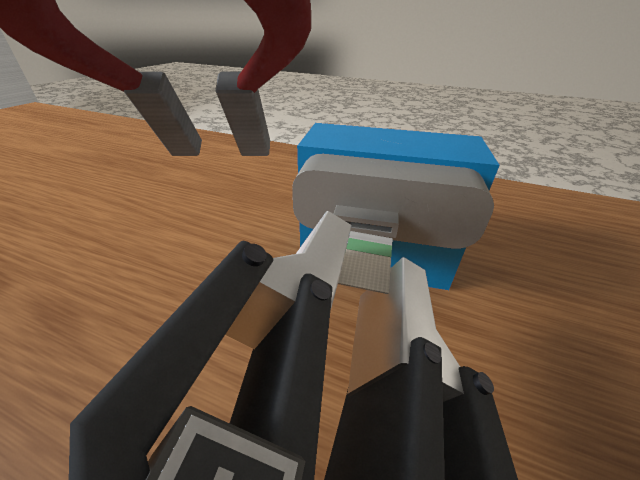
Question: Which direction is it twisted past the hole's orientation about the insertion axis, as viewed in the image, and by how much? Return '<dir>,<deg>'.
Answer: clockwise,2

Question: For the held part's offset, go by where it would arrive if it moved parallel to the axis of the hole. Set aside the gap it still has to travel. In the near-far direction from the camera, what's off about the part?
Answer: It's too near the camera.

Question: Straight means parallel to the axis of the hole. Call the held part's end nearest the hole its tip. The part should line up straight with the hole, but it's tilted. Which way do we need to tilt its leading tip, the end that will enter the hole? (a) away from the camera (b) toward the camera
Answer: a

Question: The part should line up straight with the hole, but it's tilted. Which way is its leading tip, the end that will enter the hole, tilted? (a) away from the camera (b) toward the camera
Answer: b

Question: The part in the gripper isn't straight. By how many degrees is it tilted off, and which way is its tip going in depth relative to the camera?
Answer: 2°, tip toward the camera

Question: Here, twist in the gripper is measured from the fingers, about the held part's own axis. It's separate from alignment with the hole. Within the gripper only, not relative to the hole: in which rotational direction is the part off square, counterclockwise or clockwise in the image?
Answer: Counterclockwise

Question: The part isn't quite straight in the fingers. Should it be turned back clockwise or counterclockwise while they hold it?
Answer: It should be turned back clockwise, 26 degrees.

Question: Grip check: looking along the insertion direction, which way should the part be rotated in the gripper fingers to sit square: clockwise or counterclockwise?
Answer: Clockwise
